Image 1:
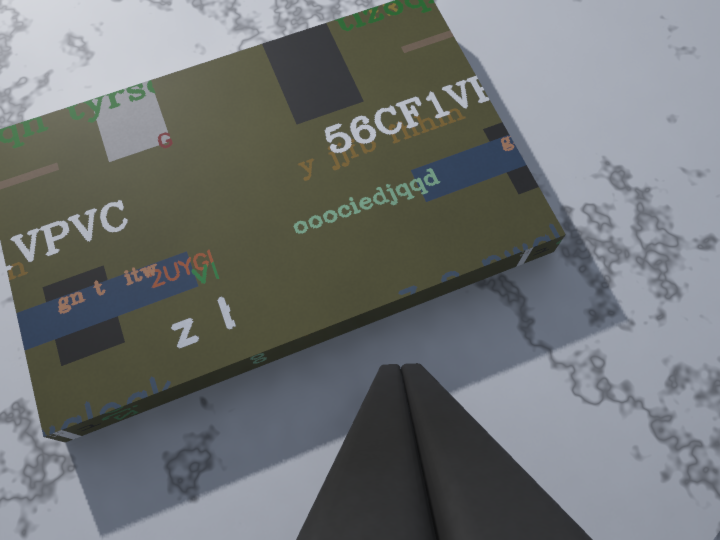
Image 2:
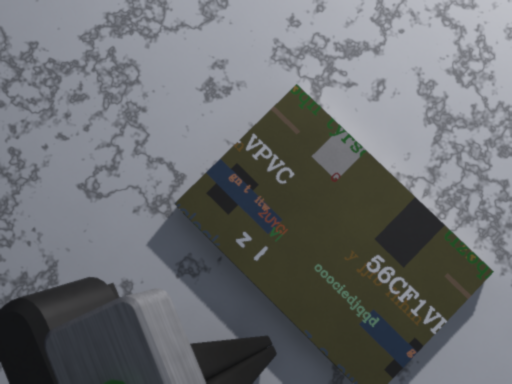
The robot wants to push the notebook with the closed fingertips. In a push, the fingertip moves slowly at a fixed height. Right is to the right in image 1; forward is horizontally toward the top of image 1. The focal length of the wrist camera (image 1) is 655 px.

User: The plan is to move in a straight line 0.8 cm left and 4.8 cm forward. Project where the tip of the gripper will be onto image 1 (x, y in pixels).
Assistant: [371, 212]

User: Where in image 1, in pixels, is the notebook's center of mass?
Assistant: [264, 193]

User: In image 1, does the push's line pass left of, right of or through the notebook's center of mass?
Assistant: Right of it

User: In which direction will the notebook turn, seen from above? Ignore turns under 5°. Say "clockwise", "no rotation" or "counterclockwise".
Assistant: counterclockwise
